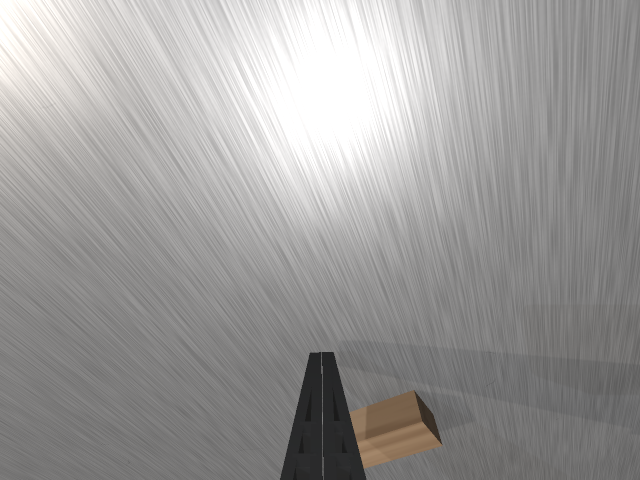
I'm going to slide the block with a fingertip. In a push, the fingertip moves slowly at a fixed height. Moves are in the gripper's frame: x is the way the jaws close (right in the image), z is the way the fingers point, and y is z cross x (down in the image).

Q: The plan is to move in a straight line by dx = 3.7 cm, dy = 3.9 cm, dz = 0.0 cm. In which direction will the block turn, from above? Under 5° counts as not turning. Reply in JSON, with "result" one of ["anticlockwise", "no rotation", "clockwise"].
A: {"result": "clockwise"}

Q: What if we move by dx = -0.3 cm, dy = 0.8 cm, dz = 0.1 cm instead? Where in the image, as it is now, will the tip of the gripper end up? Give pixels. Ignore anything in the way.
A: (314, 376)

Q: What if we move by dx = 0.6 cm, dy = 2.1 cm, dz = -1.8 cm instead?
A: (341, 454)
